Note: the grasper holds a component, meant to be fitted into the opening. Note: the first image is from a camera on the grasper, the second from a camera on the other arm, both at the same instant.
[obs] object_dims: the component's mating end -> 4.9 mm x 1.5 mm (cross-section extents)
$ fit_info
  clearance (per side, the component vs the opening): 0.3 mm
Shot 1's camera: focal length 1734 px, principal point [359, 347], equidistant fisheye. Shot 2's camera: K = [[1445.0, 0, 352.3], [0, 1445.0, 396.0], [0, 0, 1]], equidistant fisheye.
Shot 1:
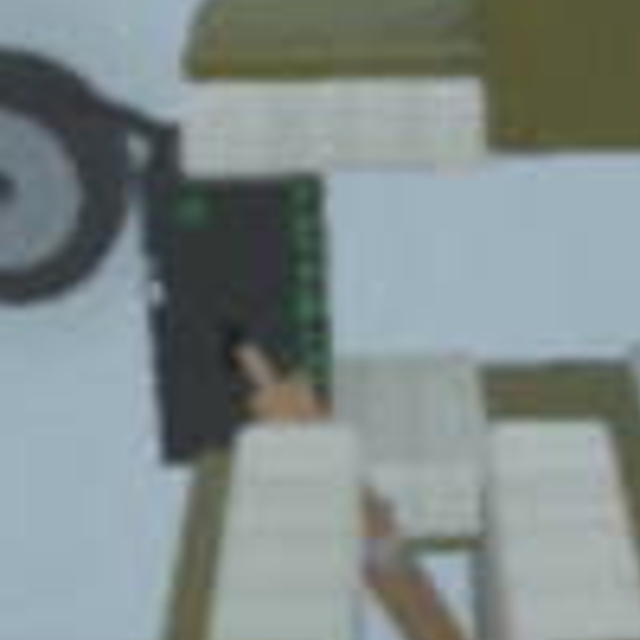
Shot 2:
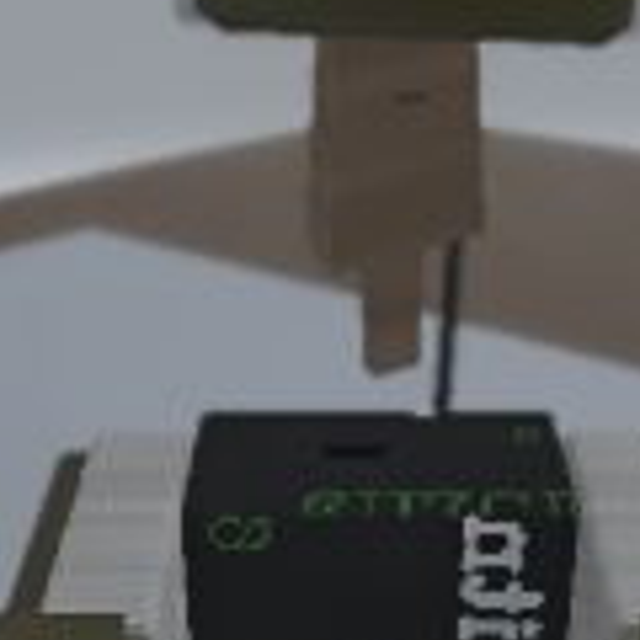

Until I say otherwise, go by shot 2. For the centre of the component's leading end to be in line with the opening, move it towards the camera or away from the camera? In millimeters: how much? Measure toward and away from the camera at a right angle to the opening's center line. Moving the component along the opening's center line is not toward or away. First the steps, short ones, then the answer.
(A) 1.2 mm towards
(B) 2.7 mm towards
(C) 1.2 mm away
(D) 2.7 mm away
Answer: Shot 2: leading end at [394, 365], opening at [355, 452]
Shot 1: leading end at [255, 365], opening at [234, 348]
Let g be the gap along the axis, d the offset away from shot 2's camera, and s the offset to the right in shot 2
s ≈ 3.1 mm
In shot 2 it looks 6.8 mm out along the axis: 0.88 g + 0.48 d - 0.01 s = 6.8
In shot 1 it looks 2.1 mm across the axis (right is positive): -0.98 d - 0.18 s = 2.1
Solving: g = 9.2 mm, d = -2.7 mm
=> D

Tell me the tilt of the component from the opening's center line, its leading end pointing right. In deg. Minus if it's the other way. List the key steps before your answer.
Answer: Leading end at [394, 365]
20 mm back along its center line: [395, 164]
If it were straight, that would be at [397, 118]
The difference has a component of 2.6 px left
At about 14.13 px/mm, that's 2.6 / 14.13 = 0.2 mm
Its rear end leans asin(0.2 / 20) = 1° that way, so its leading end points right
=> 1

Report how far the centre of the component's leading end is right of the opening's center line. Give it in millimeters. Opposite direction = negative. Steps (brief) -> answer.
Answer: Leading end at [394, 365], opening at [355, 452]
Gap along the axis ≈ 9.2 mm
Pushed straight in, it lands at [392, 468]
Its miss has a component of 37.7 px right
Scale that way ≈ 12.2 px/mm
Offset = 37.7 / 12.2 = 3.1 mm
=> 3.1

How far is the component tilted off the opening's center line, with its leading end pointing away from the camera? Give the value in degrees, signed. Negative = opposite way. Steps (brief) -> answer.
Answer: If it were straight, the component would be seen about 65° from end-on
It's seen about 44° from end-on
Its rear end leans 65 - 44 = 21° towards the camera, so its leading end points away from the camera
=> 21

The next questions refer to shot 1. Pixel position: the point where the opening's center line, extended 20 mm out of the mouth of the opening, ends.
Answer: [217, 456]

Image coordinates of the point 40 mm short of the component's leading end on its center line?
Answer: [421, 615]

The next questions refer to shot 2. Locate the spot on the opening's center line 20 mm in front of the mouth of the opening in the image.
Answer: [355, 223]

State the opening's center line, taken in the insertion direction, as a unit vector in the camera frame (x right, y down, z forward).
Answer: [0.00, 0.89, 0.45]

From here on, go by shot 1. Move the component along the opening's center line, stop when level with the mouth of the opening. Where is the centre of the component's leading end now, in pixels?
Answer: [261, 319]
